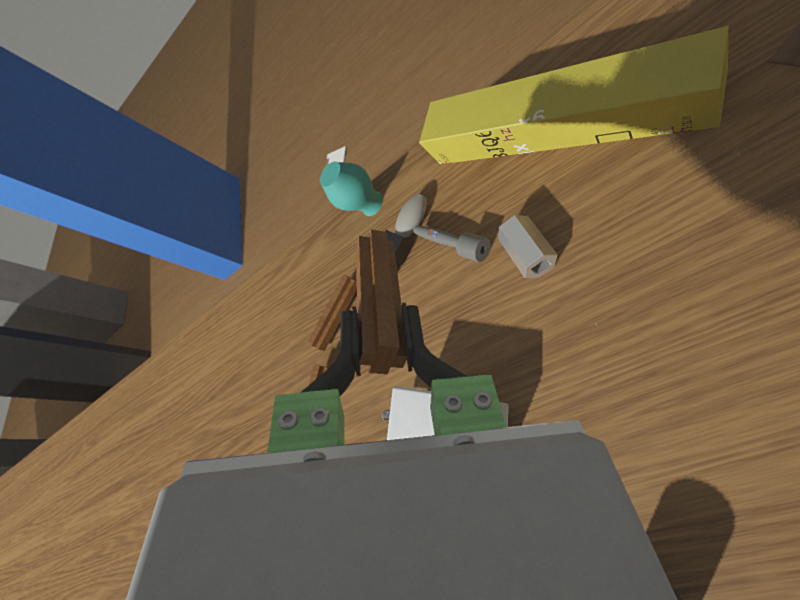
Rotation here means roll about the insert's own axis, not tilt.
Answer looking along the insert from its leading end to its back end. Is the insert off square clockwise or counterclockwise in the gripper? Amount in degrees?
counterclockwise, 16°
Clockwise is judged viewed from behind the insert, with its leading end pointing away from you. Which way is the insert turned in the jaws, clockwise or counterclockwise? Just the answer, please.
clockwise
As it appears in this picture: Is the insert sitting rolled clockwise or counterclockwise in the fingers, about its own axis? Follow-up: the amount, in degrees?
clockwise, 16°
